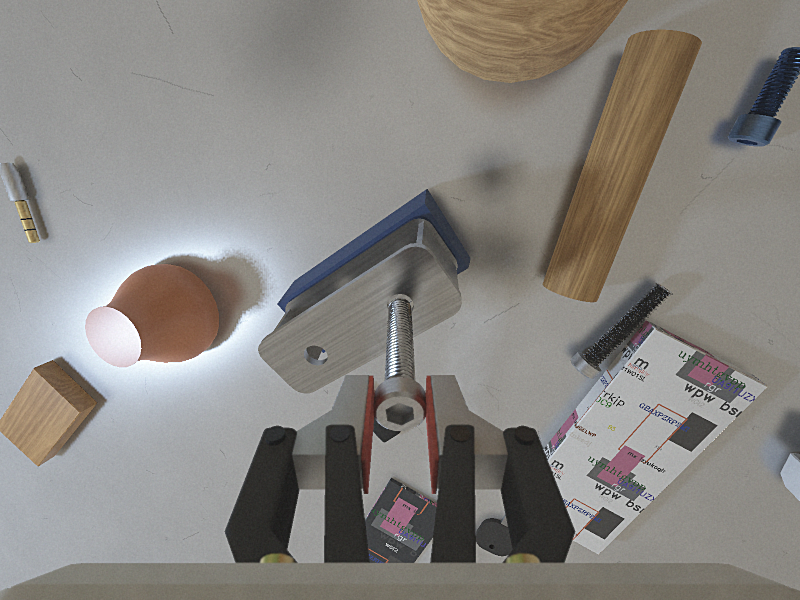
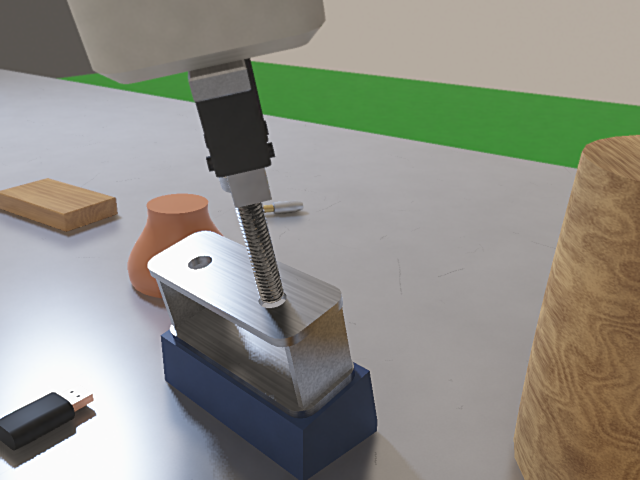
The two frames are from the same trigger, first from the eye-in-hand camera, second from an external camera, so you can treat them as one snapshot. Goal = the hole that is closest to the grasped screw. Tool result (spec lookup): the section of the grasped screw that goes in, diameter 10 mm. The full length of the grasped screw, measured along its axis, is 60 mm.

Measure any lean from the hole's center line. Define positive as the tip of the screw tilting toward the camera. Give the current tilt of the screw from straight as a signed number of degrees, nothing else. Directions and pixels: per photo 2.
-5
